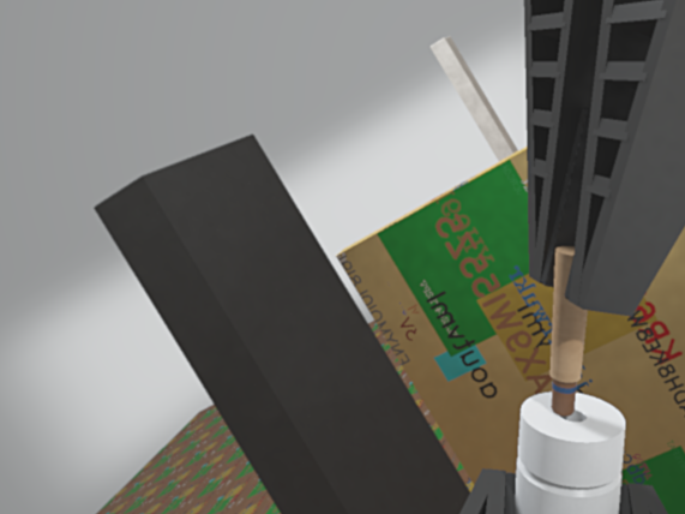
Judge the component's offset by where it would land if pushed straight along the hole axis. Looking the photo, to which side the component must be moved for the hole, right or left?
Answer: Right
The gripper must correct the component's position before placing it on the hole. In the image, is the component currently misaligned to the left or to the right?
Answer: To the left
